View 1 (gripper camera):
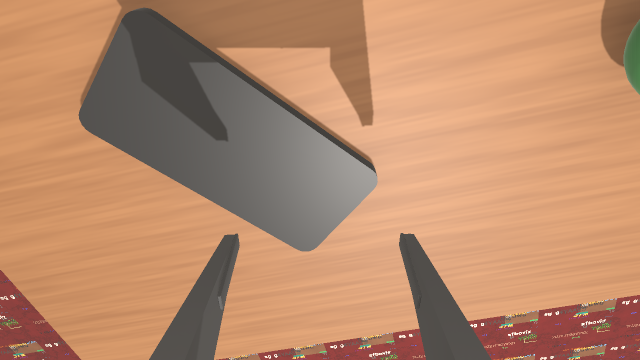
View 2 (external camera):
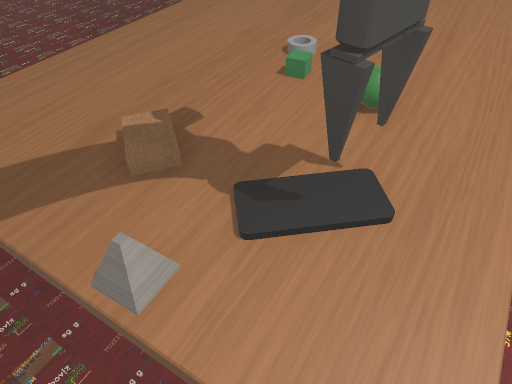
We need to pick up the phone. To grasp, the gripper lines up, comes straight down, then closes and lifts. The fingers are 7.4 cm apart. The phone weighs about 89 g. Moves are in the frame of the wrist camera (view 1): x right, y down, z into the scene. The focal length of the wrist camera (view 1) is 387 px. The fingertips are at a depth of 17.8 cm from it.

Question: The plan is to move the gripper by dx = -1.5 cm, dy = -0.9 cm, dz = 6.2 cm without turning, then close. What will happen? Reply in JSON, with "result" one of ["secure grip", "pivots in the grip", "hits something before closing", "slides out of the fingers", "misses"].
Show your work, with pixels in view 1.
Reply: Open fingertips: (235, 209) and (354, 209)
Their height above the table: 0.7 cm
Way in: a finger hits the phone at (234, 207).
Answer: {"result": "hits something before closing"}
